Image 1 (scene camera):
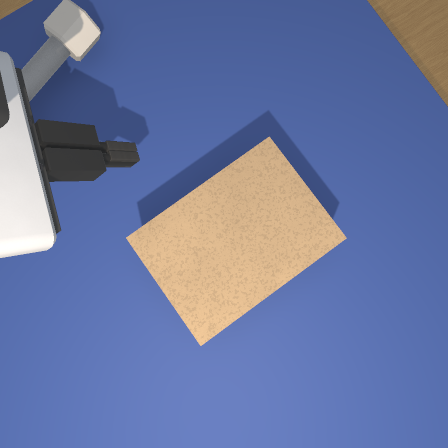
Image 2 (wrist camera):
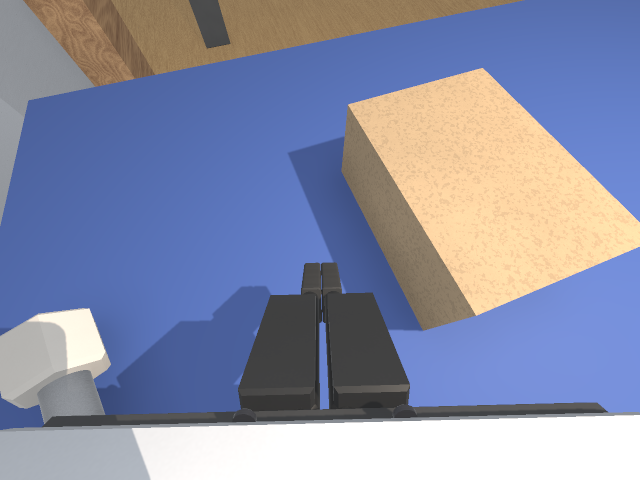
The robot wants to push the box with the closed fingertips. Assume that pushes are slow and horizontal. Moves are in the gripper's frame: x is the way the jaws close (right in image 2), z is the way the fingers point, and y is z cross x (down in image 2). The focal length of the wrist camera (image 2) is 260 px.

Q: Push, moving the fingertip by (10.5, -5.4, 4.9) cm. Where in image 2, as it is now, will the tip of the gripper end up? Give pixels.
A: (475, 166)

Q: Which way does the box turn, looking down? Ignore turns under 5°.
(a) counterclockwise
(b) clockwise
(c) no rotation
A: c
